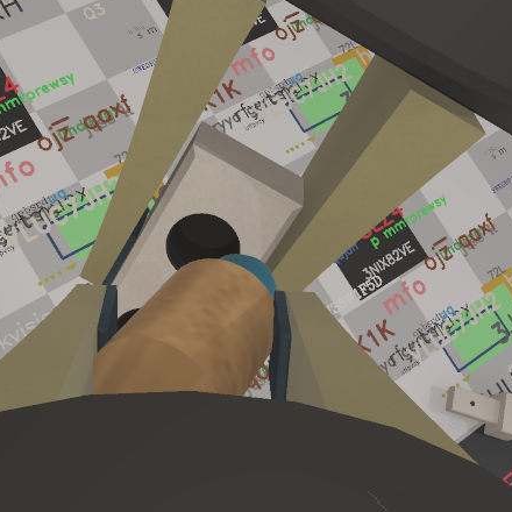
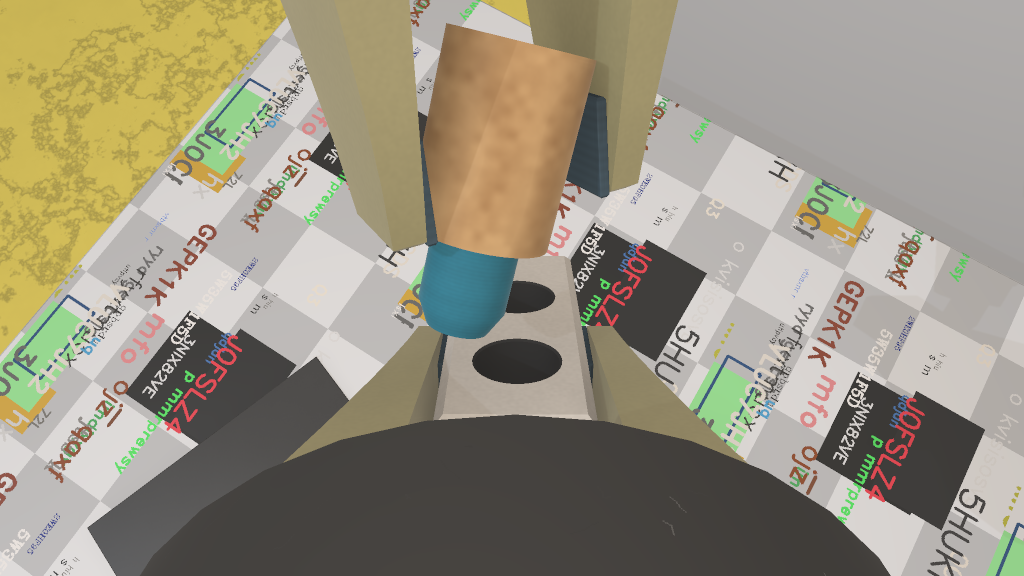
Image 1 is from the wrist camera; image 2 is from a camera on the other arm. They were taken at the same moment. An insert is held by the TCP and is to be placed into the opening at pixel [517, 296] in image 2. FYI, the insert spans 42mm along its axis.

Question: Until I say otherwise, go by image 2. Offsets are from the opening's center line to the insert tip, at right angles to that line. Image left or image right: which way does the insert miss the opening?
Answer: Image left
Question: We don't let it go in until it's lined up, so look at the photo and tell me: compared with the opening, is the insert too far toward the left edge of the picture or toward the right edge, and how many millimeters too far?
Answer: Toward the left edge, 10 mm
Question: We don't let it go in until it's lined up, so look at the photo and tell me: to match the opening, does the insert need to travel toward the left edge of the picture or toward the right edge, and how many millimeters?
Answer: Toward the right edge, 10 mm
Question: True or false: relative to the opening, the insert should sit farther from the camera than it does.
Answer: True
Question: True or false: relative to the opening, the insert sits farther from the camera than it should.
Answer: False
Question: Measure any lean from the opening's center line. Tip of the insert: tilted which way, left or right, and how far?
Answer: 14° to the left
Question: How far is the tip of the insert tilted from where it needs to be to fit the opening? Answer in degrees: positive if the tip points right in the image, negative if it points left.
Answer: -14°
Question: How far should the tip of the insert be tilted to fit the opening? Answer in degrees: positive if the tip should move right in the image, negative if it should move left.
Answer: +14°
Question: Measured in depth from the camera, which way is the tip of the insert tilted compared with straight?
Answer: Toward the camera
